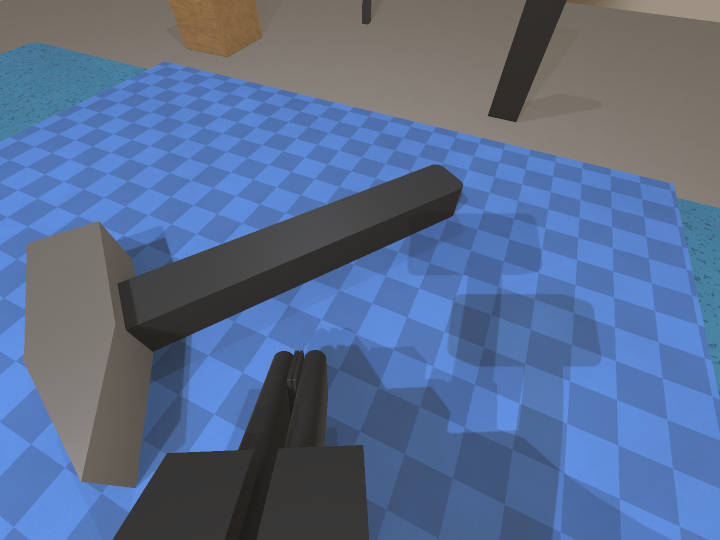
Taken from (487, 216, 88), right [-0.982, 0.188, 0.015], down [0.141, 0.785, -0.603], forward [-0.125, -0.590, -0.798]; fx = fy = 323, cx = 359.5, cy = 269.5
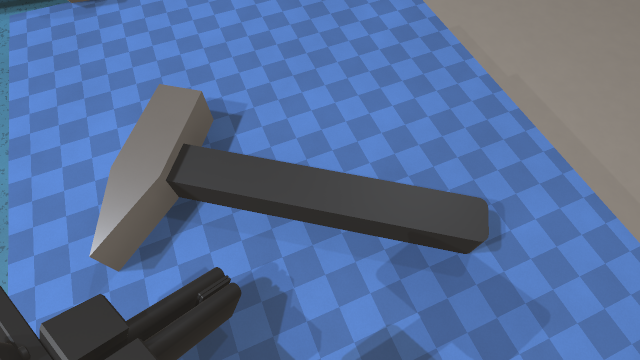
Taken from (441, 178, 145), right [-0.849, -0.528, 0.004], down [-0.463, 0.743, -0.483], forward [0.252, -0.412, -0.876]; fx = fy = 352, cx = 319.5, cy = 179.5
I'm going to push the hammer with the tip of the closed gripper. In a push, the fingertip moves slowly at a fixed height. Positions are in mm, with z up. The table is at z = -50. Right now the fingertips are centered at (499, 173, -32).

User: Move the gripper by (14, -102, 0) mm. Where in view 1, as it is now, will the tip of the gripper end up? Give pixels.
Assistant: (261, 200)

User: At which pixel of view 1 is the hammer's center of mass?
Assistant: (118, 313)

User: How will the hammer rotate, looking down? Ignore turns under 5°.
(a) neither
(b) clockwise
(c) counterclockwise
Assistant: c
